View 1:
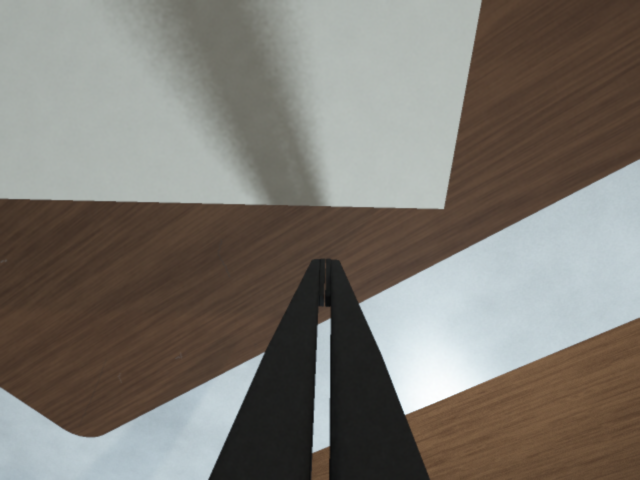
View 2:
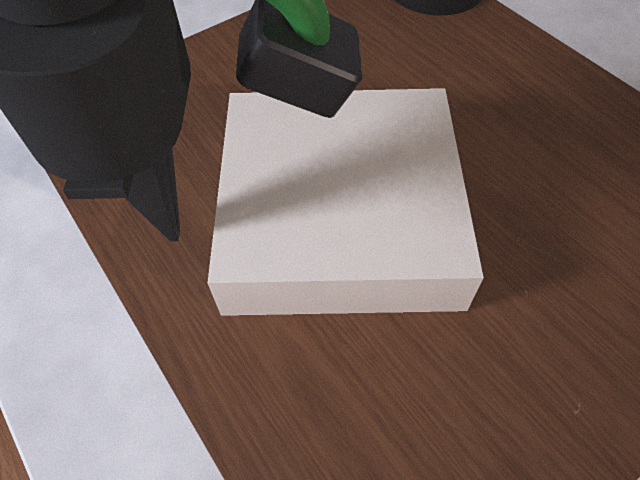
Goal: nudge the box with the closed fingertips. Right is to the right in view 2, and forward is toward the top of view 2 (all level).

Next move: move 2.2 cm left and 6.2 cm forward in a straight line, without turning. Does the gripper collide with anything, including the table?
No
